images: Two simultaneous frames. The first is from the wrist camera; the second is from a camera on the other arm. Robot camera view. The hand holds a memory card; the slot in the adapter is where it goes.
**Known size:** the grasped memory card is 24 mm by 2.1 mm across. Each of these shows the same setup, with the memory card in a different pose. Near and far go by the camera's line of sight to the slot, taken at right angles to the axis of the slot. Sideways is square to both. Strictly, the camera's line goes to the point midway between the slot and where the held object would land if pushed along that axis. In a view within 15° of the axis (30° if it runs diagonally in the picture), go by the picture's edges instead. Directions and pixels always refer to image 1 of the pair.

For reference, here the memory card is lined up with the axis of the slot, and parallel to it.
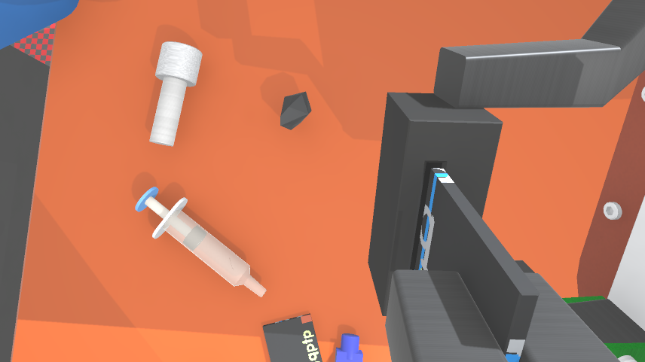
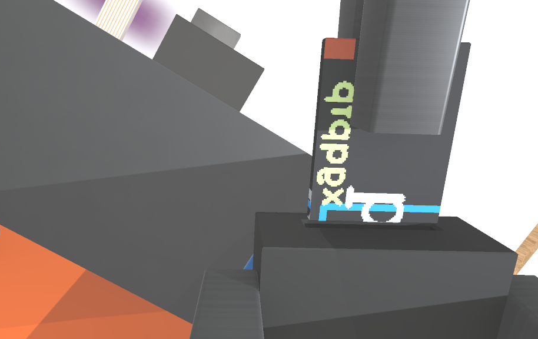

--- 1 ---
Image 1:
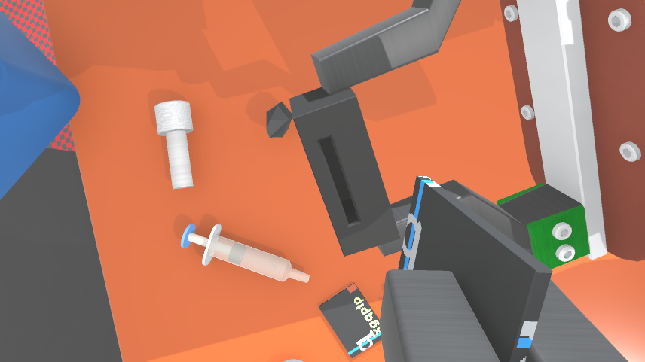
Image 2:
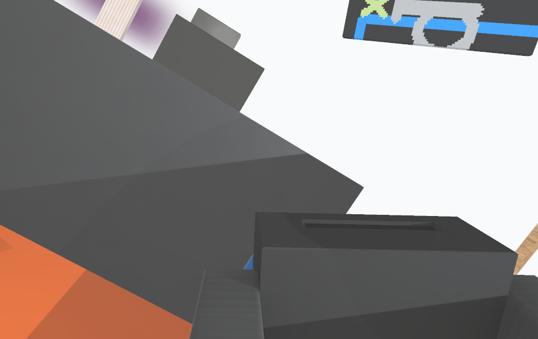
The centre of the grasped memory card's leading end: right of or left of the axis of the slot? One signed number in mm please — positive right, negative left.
9

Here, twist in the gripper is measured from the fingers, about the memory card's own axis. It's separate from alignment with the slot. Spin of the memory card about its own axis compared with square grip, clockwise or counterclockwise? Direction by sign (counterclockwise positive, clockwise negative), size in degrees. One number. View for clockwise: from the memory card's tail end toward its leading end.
-5

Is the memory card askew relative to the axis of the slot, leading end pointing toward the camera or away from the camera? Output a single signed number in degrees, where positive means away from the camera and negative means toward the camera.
3

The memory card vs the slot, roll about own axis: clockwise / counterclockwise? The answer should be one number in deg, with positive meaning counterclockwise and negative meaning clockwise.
-27

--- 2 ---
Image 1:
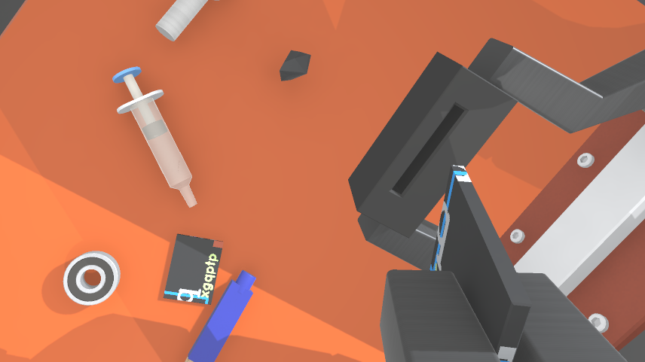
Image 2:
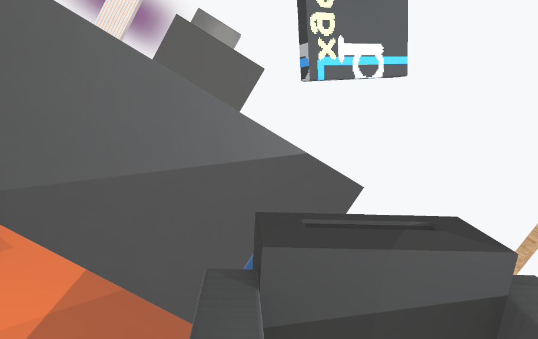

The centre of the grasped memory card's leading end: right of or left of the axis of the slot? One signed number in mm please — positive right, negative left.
-4

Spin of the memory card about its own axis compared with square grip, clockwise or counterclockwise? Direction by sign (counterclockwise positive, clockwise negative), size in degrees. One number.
0

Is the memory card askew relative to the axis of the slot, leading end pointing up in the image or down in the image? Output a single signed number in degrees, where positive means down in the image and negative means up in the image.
-3

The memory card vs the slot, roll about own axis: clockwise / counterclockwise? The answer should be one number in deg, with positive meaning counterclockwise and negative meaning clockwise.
28

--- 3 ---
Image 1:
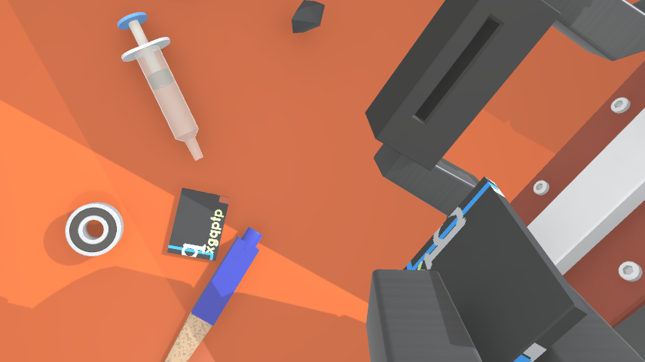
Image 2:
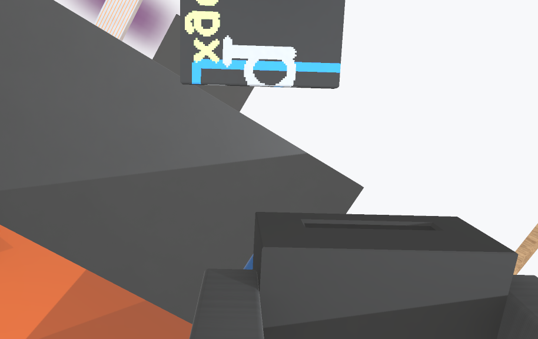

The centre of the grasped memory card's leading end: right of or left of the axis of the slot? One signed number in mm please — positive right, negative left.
-7

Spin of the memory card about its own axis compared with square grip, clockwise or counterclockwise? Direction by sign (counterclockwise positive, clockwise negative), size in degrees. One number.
-29

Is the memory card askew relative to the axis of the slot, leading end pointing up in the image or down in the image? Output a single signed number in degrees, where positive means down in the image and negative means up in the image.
3

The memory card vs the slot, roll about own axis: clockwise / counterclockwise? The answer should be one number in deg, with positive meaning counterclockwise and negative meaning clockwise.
1

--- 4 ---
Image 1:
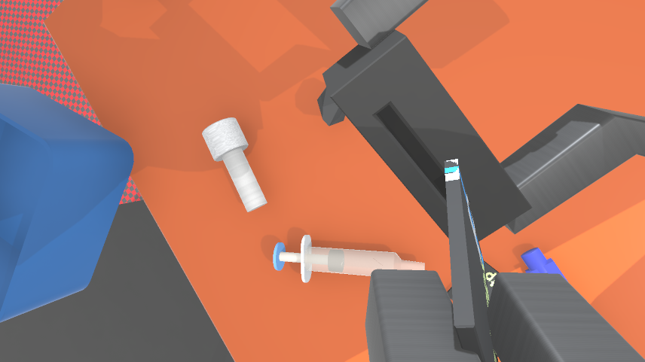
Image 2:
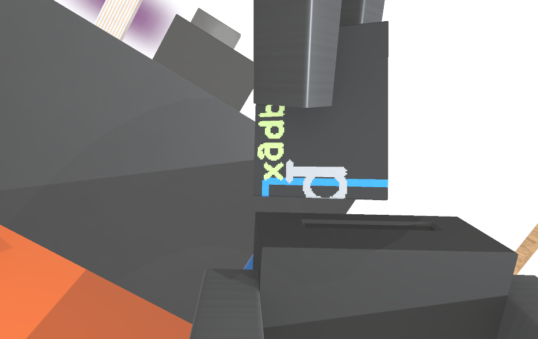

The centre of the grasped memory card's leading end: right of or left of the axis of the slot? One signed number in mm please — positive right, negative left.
1

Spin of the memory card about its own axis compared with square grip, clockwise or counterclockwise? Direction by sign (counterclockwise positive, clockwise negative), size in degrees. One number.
24

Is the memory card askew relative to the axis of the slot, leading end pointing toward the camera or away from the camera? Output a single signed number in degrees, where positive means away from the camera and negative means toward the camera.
0

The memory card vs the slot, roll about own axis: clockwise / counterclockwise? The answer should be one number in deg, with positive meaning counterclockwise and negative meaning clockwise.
-19
